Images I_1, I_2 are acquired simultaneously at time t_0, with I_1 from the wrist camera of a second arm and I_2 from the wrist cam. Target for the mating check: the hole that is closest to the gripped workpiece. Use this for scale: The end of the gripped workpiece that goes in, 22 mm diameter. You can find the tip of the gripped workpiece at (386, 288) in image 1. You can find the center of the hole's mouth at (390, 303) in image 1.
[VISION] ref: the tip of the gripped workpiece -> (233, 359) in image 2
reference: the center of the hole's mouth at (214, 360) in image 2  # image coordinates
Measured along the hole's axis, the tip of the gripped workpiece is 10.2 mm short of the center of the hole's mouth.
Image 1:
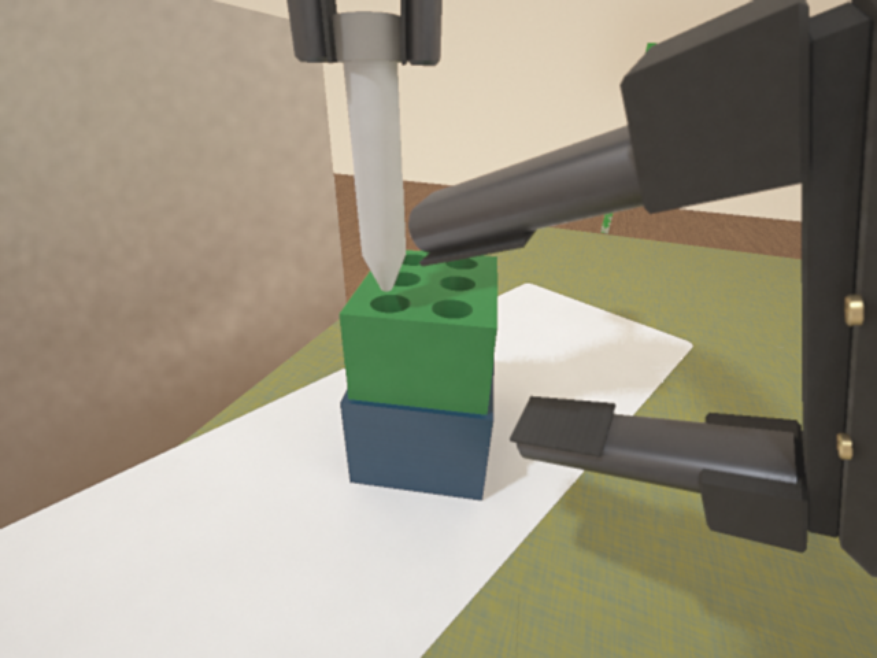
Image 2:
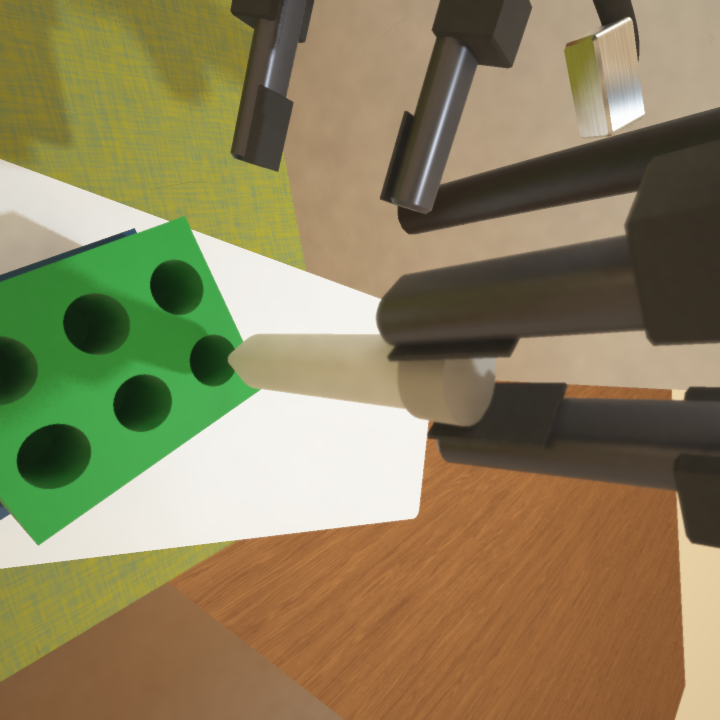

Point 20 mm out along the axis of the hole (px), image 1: (389, 269)
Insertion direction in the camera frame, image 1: [-0.02, 0.86, 0.51]
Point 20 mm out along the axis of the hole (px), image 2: (239, 361)
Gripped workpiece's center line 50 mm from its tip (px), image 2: (310, 364)
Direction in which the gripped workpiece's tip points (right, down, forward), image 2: [-0.73, -0.04, 0.69]
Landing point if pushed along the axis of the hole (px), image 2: (221, 358)
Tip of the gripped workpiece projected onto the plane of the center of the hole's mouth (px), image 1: (387, 305)

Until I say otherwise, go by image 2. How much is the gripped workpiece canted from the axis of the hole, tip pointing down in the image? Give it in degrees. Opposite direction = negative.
-1

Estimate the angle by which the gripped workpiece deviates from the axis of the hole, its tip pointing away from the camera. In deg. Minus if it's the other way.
-1

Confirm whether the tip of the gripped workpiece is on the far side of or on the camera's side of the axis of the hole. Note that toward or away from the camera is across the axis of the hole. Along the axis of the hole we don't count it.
Far side

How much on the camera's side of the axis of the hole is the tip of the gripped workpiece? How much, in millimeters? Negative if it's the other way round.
-3

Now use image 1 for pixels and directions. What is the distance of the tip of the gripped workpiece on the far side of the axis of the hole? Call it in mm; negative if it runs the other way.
-3
